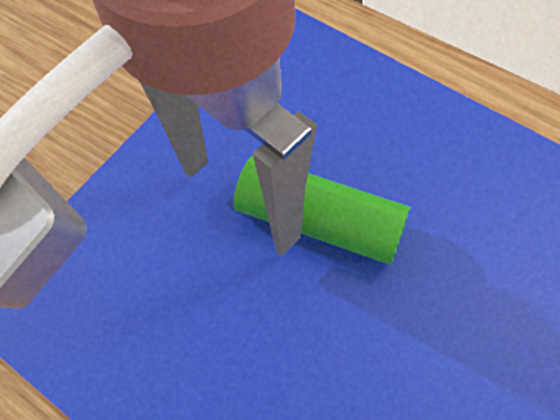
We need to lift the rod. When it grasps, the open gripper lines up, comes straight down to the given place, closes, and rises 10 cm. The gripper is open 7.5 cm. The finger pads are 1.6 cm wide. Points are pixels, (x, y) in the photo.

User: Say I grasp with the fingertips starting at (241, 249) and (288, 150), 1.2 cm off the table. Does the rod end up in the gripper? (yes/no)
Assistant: yes
